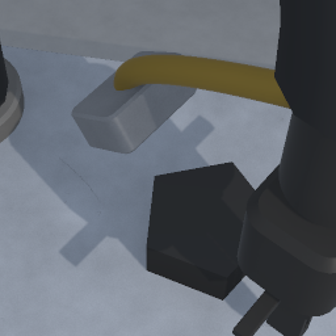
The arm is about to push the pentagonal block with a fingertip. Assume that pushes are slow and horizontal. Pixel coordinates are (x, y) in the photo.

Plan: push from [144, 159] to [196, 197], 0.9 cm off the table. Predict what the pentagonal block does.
It slides, and turns clockwise by about 10° (seen from above).
